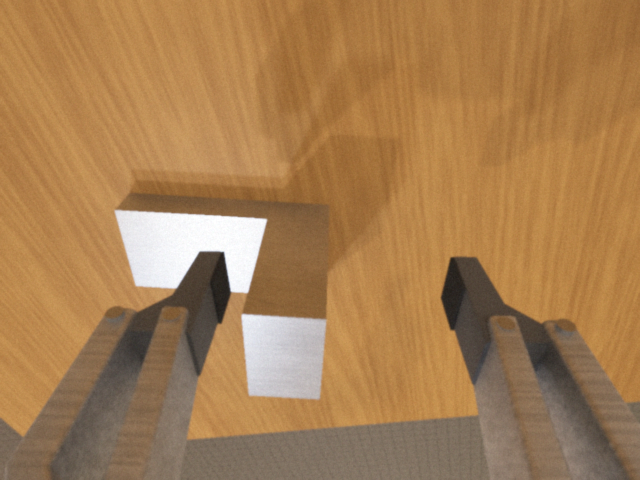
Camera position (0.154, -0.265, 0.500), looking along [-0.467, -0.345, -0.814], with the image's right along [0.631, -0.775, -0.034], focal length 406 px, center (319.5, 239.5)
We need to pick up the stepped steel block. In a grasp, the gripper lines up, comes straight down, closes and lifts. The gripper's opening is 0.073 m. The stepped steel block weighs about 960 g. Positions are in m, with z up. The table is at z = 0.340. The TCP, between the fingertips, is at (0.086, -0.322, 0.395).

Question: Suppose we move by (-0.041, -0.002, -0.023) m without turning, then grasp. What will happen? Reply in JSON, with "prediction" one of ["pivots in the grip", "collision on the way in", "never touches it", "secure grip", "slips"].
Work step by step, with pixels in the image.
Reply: Open fingertips: (194, 296) and (363, 301)
Their height above the table: 0.033 m
Way in: clear.
The fingers overlap it by 0.038 m from their tips.
Width at the pads: 0.026 m
Once gripped, the pads press on it head-on.
Weight: about 960 g
Center of mass: (258, 273), 0.017 m horizontally from the middle of where it's gripped
The pads can hold that.
Answer: {"prediction": "secure grip"}

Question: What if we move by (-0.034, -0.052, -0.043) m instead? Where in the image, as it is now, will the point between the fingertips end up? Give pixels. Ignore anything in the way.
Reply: (371, 309)

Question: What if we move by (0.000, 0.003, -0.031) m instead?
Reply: (329, 219)
